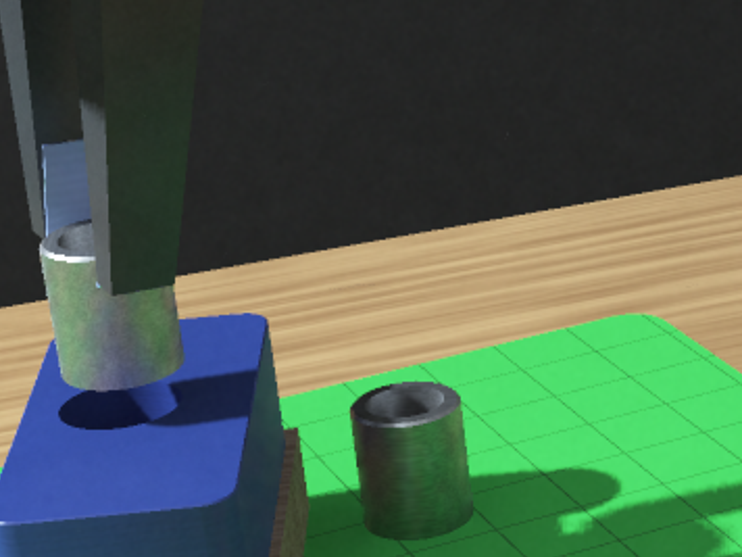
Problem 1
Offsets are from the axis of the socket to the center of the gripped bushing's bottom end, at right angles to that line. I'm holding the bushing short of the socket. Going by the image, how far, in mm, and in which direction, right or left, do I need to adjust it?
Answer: 2.1 mm, left

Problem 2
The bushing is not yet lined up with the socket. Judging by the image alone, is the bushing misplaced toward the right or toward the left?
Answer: Toward the right

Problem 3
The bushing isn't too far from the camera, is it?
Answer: No, it isn't.

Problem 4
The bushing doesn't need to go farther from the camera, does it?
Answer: Yes, it does.

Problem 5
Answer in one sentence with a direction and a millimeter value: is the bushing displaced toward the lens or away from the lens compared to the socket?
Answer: It is displaced 4.7 mm toward the lens.
